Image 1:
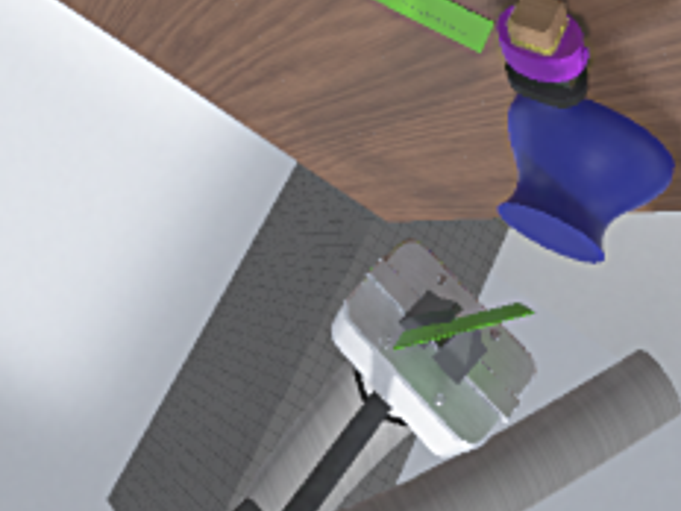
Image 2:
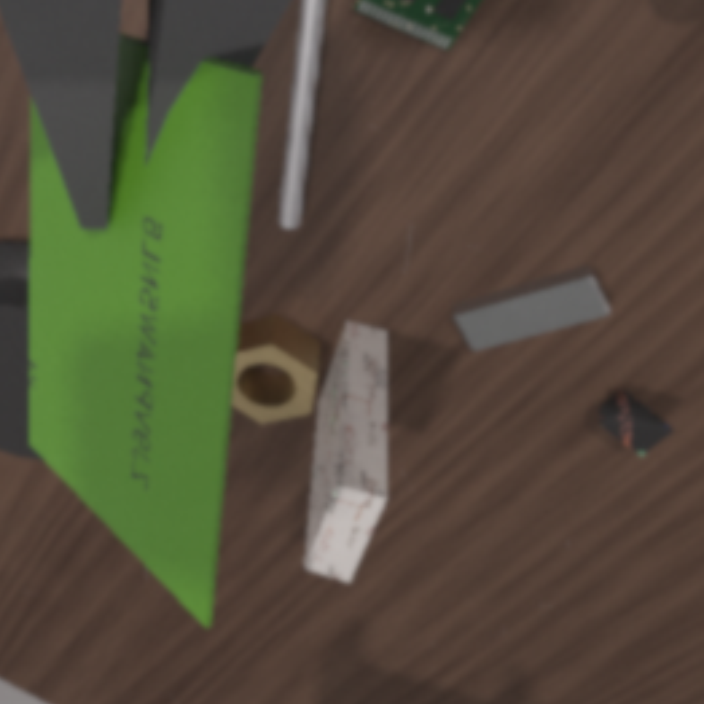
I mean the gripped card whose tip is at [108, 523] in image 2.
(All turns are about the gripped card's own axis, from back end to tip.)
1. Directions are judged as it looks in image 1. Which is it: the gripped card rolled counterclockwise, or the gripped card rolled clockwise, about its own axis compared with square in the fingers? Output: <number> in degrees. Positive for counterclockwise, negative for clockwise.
-31
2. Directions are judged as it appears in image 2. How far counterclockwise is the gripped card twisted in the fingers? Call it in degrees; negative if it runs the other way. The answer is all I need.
31
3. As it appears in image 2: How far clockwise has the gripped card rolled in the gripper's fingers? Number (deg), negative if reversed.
-31
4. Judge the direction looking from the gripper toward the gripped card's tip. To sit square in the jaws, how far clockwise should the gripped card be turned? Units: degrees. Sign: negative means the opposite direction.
31
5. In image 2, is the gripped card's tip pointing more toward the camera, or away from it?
Away
